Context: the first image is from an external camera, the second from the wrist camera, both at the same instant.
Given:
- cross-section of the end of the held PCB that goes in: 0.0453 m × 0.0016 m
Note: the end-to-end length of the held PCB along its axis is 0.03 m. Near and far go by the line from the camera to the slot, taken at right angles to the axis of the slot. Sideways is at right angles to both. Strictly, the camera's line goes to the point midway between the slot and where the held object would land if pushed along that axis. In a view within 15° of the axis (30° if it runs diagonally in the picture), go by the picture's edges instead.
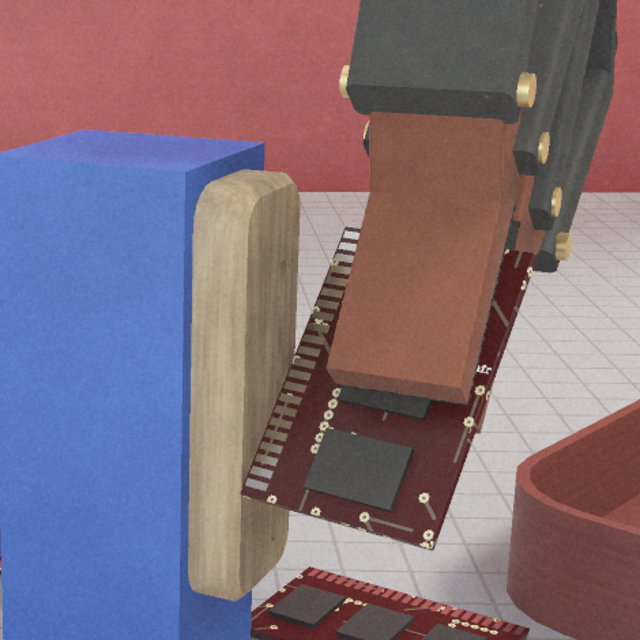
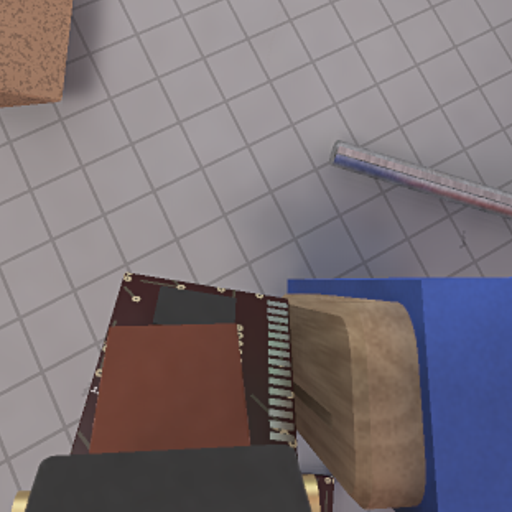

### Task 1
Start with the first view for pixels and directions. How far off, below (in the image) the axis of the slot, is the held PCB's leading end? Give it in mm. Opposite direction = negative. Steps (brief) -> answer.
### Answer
Leading end at (295, 358), slot at (278, 404)
Gap along the axis ≈ 2.6 mm
Pushed straight in, it lands at (279, 356)
Its miss has a component of 48.1 px toward the top of the picture
Scale that way ≈ 6.51 px/mm
Offset = 48.1 / 6.51 = 7.4 mm
=> -7.4

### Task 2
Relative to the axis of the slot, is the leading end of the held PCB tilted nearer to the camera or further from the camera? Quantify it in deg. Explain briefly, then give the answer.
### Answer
If it were straight, the held PCB would be seen about 70° from end-on
It's seen about 61° from end-on
Its back end leans 70 - 61 = 9° nearer to the camera, so its leading end points further from the camera
=> further, 9°

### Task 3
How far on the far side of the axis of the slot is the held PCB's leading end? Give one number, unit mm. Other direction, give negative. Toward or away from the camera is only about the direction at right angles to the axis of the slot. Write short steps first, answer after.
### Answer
The first view: leading end at (295, 358), slot at (278, 404)
The second view: leading end at (293, 401), slot at (300, 393)
Let g be the gap along the axis, d the offset away from the first view's camera, and s the offset downward in the first view
s ≈ -7.4 mm
In the first view it looks 1.4 mm out along the axis: 0.94 g + 0.34 d + 0.01 s = 1.4
In the second view it looks 1.1 mm across the axis (down is positive): 0.88 d - 0.48 s = 1.1
Solving: g = 2.6 mm, d = -2.8 mm
=> -2.8

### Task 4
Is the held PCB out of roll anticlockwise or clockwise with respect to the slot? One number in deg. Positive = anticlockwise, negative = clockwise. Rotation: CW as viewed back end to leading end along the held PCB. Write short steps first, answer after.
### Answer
Across its leading end, its midline runs from (242, 493) to (345, 230)
Matched to the slot, that would run from (290, 495) to (300, 214)
So it's rolled about 39° clockwise
=> -39

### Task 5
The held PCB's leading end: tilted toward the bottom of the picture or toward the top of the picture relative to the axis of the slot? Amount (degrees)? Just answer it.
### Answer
up, 3°

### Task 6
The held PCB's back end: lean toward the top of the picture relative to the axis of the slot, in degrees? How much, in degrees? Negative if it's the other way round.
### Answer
-3
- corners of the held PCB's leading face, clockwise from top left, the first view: (343, 228), (347, 233), (244, 495), (240, 491)
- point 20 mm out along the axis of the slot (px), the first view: (405, 426)
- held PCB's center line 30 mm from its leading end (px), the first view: (482, 397)
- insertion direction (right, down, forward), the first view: [-0.87, -0.13, 0.48]
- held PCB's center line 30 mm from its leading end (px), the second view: (98, 372)
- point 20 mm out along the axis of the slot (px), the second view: (178, 398)
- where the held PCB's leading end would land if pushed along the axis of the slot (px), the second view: (309, 401)
